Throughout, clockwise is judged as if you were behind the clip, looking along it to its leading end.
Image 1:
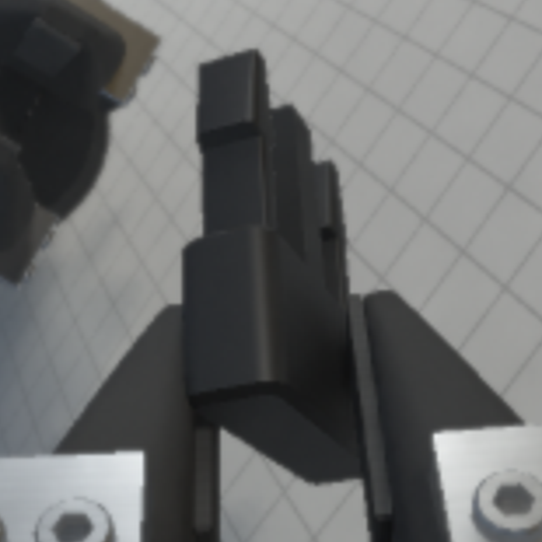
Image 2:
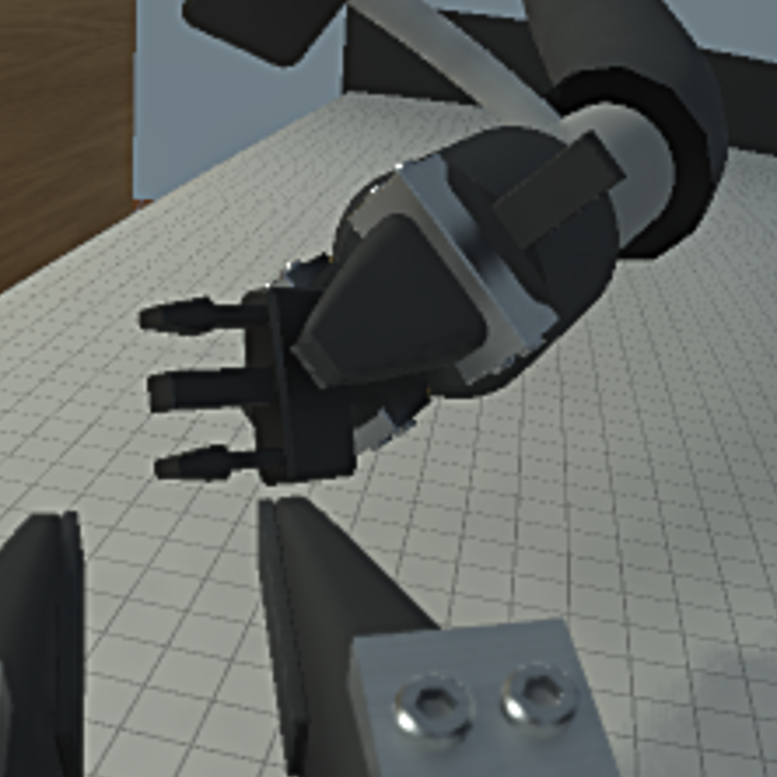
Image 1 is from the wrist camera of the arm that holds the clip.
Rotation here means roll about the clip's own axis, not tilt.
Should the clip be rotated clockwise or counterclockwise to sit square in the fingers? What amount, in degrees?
19.3° clockwise
